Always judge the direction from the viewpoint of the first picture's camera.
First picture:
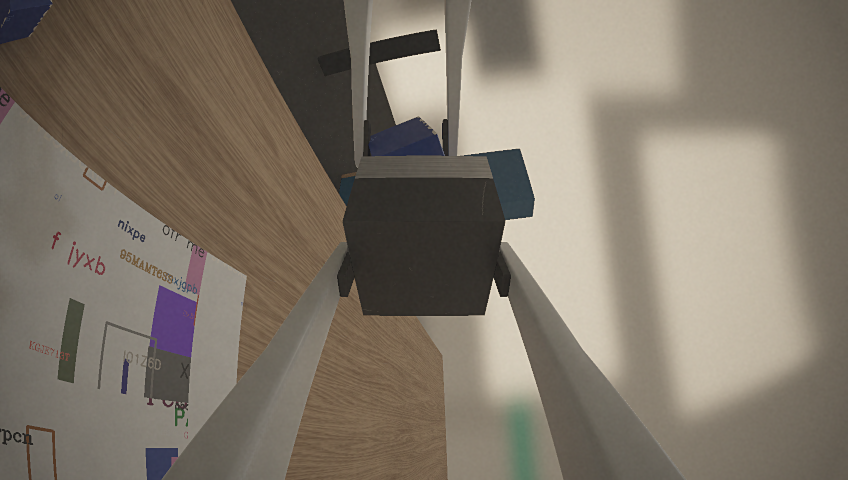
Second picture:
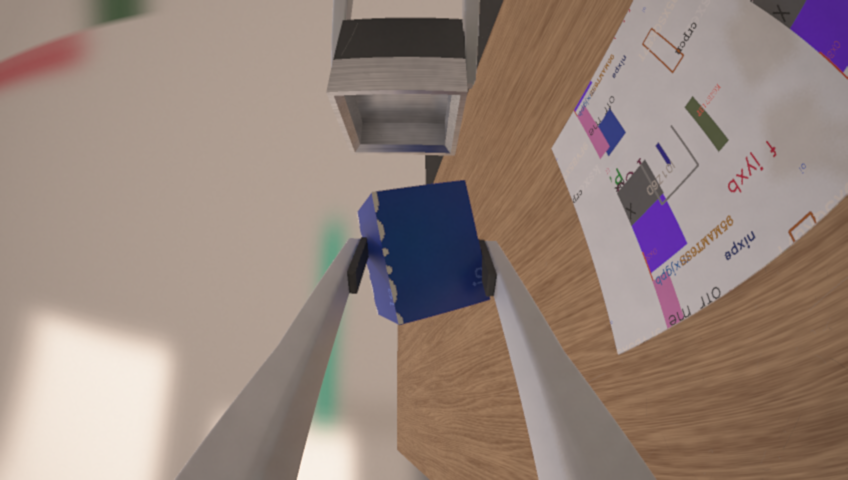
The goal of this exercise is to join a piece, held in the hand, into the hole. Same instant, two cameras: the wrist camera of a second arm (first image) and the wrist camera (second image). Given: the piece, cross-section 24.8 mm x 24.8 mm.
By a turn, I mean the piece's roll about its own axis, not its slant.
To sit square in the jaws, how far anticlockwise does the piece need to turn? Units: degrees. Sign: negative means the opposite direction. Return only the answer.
-19
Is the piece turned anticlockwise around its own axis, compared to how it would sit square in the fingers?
Yes
